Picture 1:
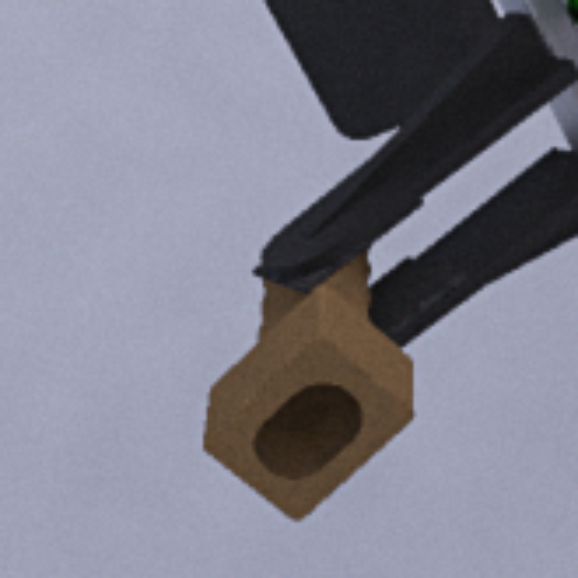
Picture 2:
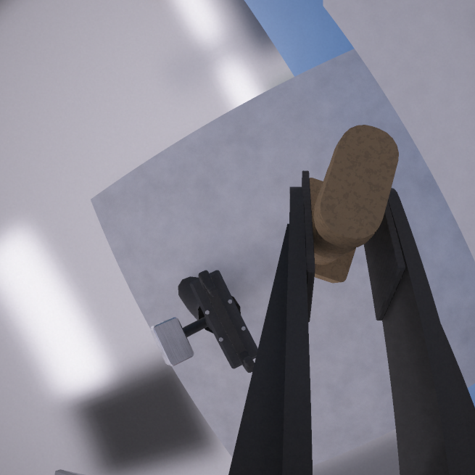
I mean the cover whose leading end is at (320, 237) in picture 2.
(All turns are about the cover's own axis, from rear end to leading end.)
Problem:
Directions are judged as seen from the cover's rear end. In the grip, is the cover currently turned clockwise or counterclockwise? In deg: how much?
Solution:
19.1° clockwise
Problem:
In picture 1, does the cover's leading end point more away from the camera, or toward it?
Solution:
Toward
